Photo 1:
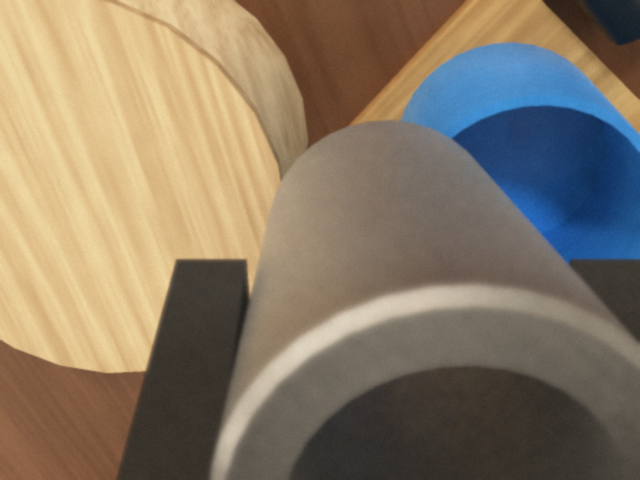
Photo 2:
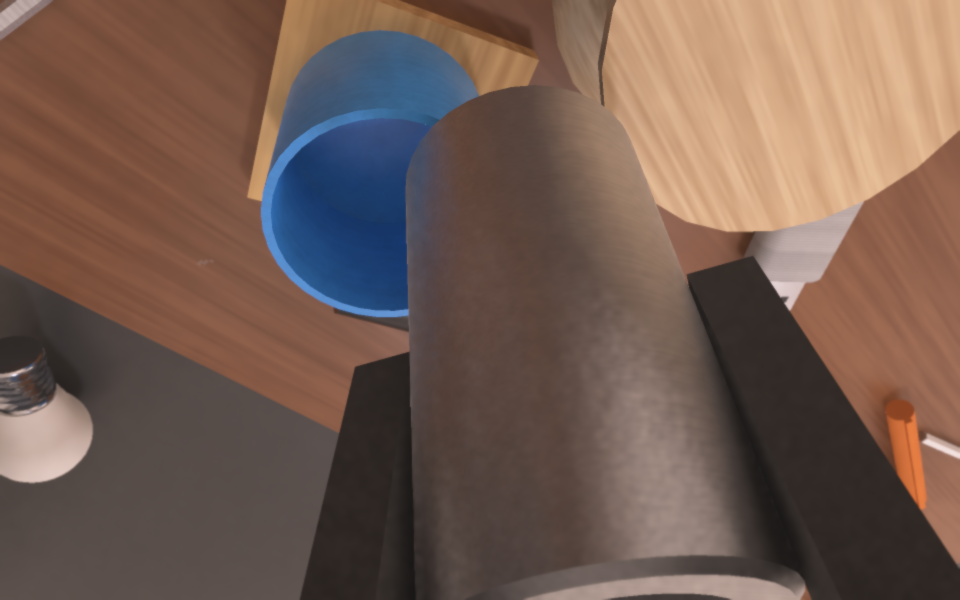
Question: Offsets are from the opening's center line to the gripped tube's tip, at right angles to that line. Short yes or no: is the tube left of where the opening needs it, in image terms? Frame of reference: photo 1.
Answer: Yes
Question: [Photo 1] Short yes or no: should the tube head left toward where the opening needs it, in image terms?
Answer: No
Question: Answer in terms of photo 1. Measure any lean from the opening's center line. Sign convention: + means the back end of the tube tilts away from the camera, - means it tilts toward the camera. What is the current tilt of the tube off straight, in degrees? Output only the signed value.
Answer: -7
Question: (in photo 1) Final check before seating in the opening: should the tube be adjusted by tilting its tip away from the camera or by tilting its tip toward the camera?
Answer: It should be adjusted by tilting its tip 7° toward the camera.
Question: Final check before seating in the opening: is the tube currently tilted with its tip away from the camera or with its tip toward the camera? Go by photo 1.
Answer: It is tilted with its tip 7° away from the camera.
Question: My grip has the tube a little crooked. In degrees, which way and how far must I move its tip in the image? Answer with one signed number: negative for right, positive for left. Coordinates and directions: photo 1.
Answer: -6°
